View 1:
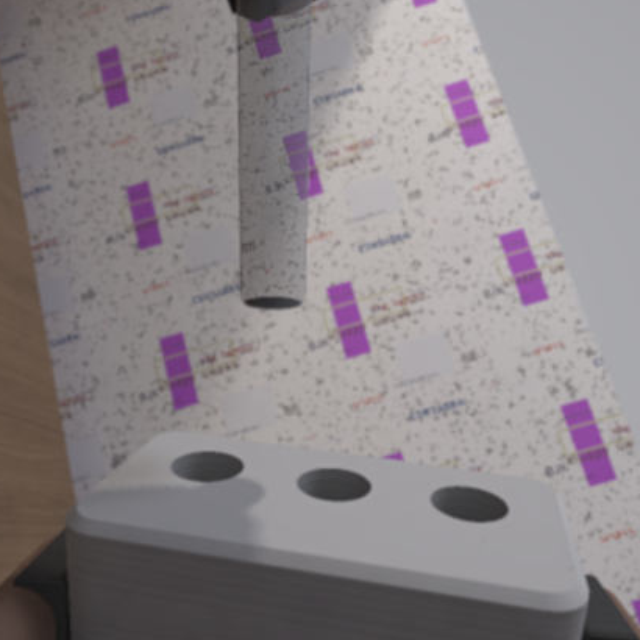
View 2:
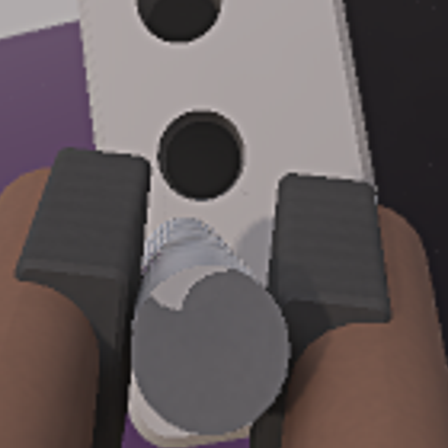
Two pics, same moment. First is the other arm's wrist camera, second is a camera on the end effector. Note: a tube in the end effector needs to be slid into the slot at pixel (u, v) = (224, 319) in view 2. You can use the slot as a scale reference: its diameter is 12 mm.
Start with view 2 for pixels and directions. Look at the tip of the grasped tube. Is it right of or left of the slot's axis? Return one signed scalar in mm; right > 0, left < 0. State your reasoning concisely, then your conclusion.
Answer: Tip at [184, 262], slot at [224, 319]
Gap along the axis ≈ 27.5 mm
Pushed straight in, it lands at [188, 252]
Its miss has a component of 37.0 px left
Scale that way ≈ 7.54 px/mm
Offset = 37.0 / 7.54 = 4.9 mm
Answer: -4.9
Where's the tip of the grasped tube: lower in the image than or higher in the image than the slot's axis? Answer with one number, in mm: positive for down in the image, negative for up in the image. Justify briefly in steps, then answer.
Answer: Tip at [184, 262], slot at [224, 319]
Gap along the axis ≈ 27.5 mm
Pushed straight in, it lands at [188, 252]
Its miss has a component of 67.2 px up in the image
Scale that way ≈ 8.01 px/mm
Offset = 67.2 / 8.01 = 8.4 mm
Answer: -8.4
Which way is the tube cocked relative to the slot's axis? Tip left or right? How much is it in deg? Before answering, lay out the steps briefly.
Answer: Tip at [184, 262]
50 mm back along its center line: [197, 306]
If it were straight, that would be at [172, 293]
The difference has a component of 25.3 px right
At about 12.2 px/mm, that's 25.3 / 12.2 = 2.1 mm
Its back end leans asin(2.1 / 50) = 2° that way, so its tip points left
Answer: left, 2°
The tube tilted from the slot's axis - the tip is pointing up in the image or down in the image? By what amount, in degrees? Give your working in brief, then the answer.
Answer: Tip at [184, 262]
50 mm back along its center line: [197, 306]
If it were straight, that would be at [172, 293]
The difference has a component of 13.5 px down in the image
At about 13.01 px/mm, that's 13.5 / 13.01 = 1.0 mm
Its back end leans asin(1.0 / 50) = 1° that way, so its tip points up in the image
Answer: up, 1°
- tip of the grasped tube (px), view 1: [273, 302]
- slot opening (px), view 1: [207, 465]
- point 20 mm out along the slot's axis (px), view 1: [209, 348]
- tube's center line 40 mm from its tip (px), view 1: [274, 19]
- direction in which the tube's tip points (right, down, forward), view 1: [-0.03, 0.95, 0.31]
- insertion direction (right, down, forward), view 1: [-0.06, 0.96, 0.28]
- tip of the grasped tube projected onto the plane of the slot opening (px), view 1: [266, 464]
